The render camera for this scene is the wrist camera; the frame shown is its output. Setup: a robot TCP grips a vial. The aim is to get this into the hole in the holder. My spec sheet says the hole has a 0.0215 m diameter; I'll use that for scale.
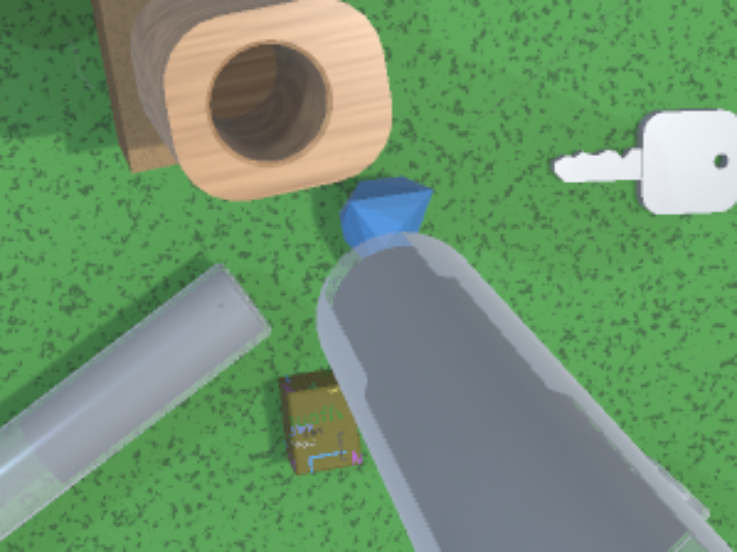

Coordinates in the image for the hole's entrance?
[269, 103]

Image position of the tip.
[399, 313]

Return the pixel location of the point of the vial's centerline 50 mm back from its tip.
[508, 477]

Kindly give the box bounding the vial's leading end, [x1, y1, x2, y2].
[323, 238, 474, 386]

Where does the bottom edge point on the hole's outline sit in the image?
[269, 162]

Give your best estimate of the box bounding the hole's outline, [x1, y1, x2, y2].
[210, 44, 328, 162]

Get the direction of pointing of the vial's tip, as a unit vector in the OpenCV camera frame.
[-0.09, -0.12, 0.99]

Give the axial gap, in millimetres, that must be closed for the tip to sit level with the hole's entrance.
Can't tell exactly from nearly end-on: probably 76 to 104 mm. A side view would help.

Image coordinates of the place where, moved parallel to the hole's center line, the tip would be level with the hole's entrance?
[267, 171]

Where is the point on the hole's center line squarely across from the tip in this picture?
[403, 214]

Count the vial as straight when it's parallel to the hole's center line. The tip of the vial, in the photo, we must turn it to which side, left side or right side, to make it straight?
left

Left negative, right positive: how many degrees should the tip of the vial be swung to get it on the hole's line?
-4°

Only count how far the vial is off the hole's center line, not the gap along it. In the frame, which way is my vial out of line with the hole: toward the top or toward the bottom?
bottom
